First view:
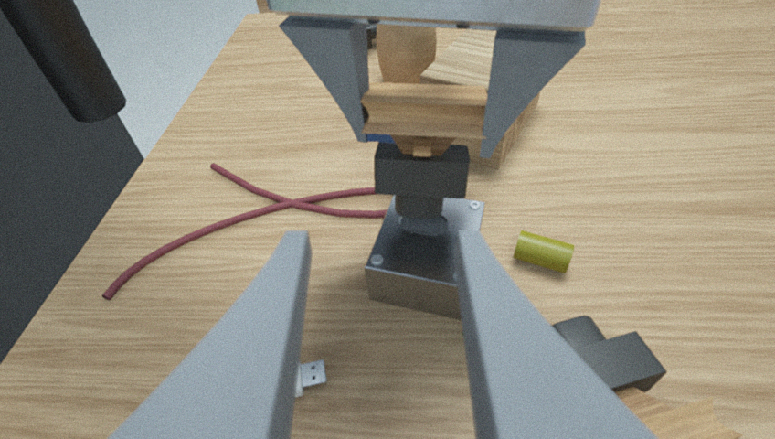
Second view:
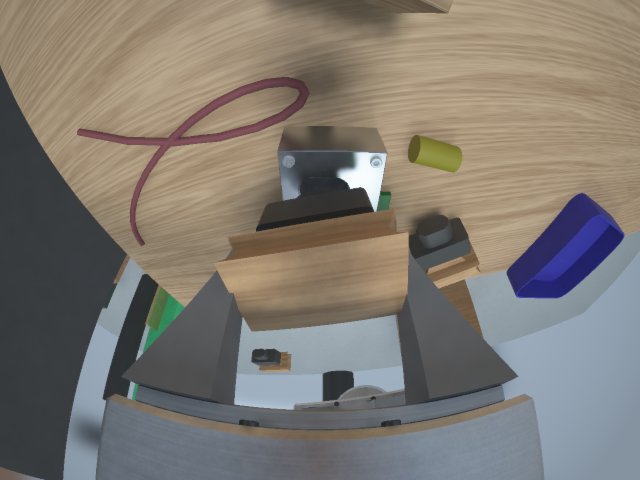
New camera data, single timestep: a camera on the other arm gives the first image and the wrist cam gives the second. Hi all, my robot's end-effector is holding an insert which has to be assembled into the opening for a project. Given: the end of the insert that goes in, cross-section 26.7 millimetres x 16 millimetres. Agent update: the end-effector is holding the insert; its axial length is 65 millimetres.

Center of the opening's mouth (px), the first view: [423, 222]
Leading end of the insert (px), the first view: [418, 211]
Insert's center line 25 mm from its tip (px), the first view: [420, 170]
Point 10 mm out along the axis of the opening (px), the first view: [423, 210]
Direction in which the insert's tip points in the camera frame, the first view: [-0.01, 0.84, 0.54]
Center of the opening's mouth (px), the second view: [323, 190]
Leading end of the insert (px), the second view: [318, 203]
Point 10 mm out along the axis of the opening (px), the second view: [324, 202]
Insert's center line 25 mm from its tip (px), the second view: [318, 227]
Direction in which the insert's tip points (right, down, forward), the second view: [0.00, -0.54, 0.84]
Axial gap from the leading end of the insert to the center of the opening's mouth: 9.8 mm
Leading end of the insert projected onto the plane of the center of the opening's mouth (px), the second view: [318, 192]
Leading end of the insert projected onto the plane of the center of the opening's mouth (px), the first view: [418, 223]

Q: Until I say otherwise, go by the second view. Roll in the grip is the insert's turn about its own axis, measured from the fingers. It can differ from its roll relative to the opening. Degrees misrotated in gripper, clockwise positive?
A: -11°

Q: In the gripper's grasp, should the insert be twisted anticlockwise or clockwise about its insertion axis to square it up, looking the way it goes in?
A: Clockwise

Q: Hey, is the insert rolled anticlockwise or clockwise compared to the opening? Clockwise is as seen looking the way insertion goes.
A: Anticlockwise

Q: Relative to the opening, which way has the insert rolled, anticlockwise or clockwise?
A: Anticlockwise

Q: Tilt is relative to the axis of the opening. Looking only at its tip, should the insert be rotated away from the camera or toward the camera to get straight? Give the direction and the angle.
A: Toward the camera, 15°

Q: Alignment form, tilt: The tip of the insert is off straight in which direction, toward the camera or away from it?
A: The tip is off straight by 15° away from the camera.

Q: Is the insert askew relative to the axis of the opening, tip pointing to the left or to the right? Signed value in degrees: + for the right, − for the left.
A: 0
